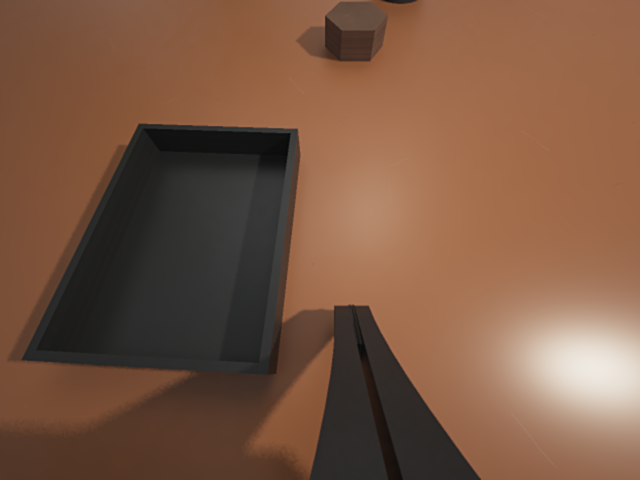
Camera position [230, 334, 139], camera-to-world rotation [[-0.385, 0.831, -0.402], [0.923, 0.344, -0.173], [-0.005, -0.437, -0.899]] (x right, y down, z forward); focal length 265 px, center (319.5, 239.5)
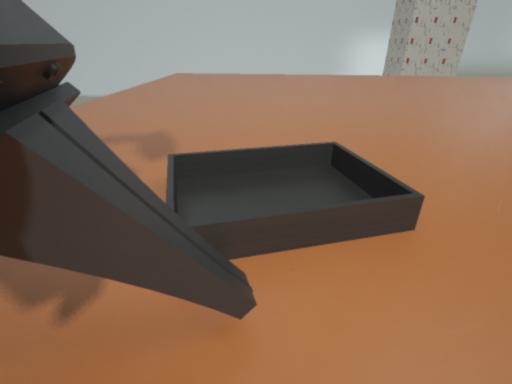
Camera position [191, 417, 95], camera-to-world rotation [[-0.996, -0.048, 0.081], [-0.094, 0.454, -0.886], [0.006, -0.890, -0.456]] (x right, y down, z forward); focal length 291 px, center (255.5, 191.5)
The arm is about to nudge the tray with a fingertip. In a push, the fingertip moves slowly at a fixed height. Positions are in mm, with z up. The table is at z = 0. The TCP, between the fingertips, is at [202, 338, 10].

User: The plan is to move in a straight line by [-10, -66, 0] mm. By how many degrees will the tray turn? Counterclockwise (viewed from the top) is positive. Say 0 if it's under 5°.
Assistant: 0

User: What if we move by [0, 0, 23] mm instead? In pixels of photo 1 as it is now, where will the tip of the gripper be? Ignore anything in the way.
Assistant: [356, 300]
